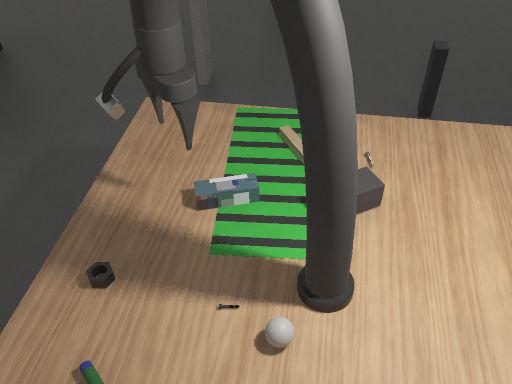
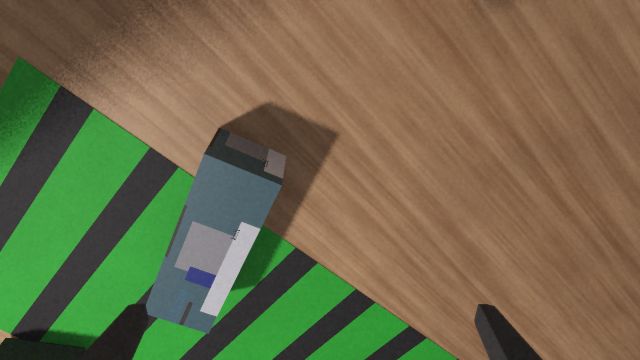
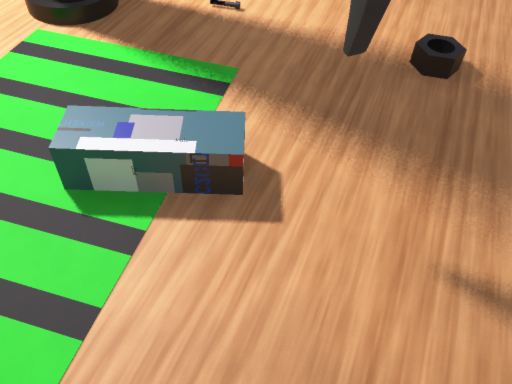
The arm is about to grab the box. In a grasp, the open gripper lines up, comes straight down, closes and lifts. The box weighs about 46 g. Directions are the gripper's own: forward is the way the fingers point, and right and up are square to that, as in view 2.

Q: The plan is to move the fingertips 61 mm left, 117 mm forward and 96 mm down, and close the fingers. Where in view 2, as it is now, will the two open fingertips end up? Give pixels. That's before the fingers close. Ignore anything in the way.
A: [142, 286] and [291, 287]

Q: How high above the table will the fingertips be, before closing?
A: 23 mm

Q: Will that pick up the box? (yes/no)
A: yes

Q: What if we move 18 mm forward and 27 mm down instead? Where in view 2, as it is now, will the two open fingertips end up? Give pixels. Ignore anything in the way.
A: [179, 329] and [444, 329]

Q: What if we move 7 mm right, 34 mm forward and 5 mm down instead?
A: [203, 251] and [462, 253]
